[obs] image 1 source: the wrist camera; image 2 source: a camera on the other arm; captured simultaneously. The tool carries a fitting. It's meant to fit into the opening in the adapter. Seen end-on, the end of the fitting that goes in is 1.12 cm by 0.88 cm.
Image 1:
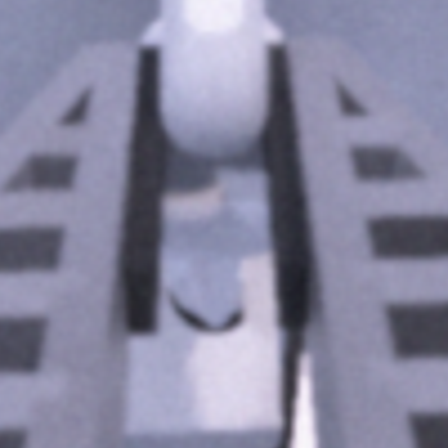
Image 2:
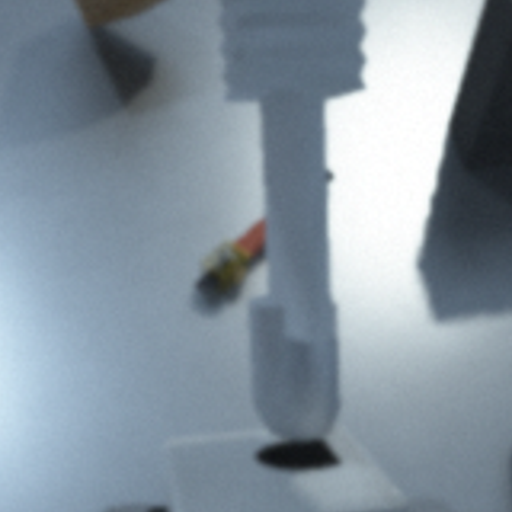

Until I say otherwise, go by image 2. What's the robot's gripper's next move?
It's lined up and straight, so push it straight in.
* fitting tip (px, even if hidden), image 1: (214, 276)
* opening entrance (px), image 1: (215, 284)
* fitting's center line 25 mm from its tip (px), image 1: (214, 199)
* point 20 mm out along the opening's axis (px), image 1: (214, 226)
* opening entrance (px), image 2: (305, 453)
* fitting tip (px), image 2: (303, 428)
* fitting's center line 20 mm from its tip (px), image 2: (297, 250)
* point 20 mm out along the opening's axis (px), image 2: (297, 277)
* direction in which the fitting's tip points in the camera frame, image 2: [0.03, 0.98, 0.22]
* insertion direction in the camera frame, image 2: [0.04, 0.98, 0.22]
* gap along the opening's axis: 3 mm
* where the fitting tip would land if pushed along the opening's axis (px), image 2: (304, 453)
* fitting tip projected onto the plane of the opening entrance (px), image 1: (214, 284)
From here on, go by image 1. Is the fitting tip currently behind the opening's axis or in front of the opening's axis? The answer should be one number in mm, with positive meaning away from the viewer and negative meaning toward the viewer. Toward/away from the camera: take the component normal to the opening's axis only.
0
